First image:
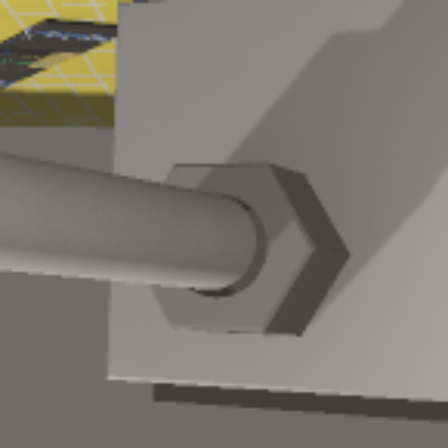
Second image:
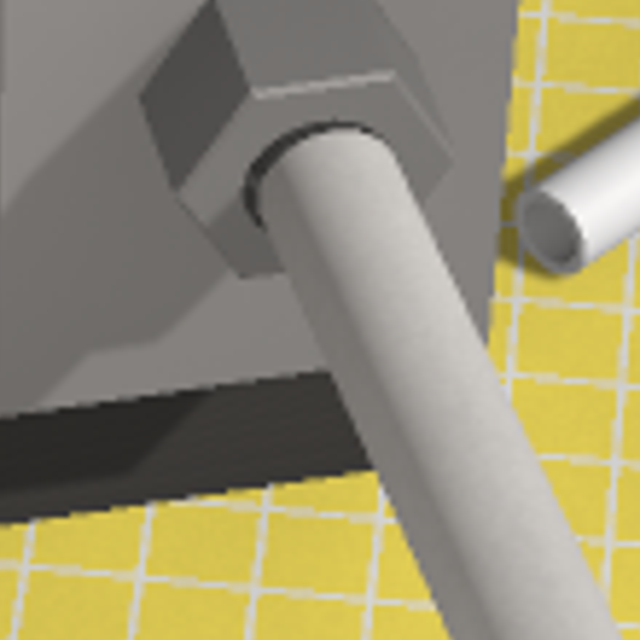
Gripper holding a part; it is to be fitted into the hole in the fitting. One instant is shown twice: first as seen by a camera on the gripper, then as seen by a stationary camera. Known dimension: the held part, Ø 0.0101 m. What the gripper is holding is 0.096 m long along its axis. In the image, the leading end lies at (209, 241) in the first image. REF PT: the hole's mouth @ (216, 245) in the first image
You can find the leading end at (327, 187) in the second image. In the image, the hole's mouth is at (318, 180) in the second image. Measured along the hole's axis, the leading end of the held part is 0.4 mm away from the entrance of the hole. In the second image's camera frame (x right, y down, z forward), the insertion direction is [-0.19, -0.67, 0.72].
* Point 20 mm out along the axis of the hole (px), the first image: (134, 229)
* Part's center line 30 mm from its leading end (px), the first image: (67, 221)
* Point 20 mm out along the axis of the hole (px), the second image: (394, 375)
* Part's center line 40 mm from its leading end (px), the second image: (508, 578)
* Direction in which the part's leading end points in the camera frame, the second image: [-0.23, -0.65, 0.72]
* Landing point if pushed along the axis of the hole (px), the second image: (326, 183)
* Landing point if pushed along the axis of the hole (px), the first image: (211, 241)

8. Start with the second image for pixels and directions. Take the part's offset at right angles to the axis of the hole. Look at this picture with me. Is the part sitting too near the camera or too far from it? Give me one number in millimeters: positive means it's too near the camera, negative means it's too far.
-0.6 mm

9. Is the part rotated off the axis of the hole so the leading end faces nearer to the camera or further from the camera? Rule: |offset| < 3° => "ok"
ok

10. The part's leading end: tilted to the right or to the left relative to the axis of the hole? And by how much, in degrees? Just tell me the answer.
Left, 2°

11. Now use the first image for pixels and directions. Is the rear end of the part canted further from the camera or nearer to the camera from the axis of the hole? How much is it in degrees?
Further, 2°

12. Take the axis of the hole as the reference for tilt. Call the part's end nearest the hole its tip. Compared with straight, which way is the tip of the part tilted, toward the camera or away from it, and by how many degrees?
Toward the camera, 2°
